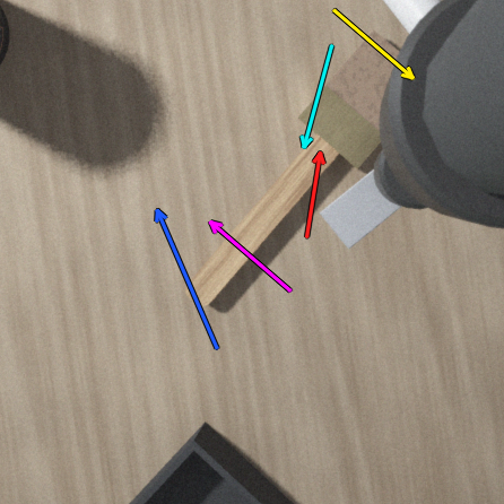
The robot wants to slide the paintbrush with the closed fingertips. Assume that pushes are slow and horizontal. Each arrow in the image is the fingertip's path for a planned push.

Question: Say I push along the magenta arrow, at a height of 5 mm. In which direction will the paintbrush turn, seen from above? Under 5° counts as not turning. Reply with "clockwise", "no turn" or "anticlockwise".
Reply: clockwise
